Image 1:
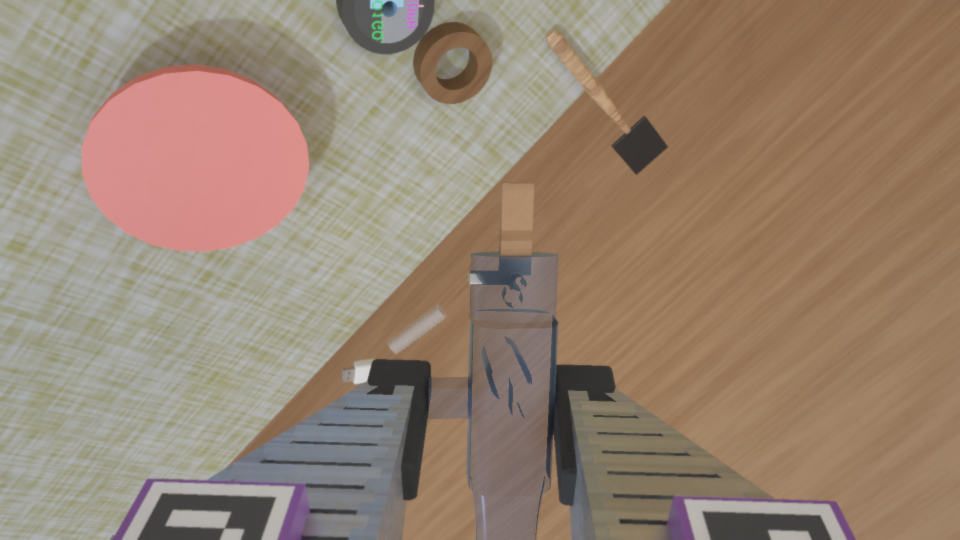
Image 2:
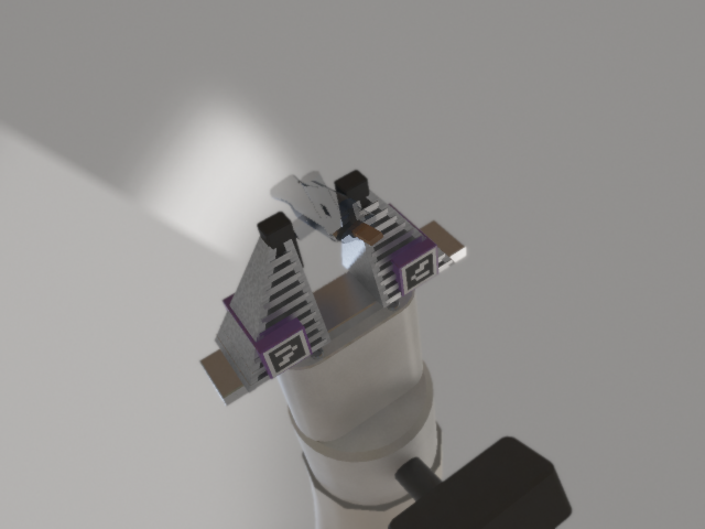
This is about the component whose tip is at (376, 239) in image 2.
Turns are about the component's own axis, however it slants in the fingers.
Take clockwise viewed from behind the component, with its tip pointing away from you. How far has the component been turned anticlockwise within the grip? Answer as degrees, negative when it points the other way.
-7
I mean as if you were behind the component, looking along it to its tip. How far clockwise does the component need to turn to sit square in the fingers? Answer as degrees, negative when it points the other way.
-7
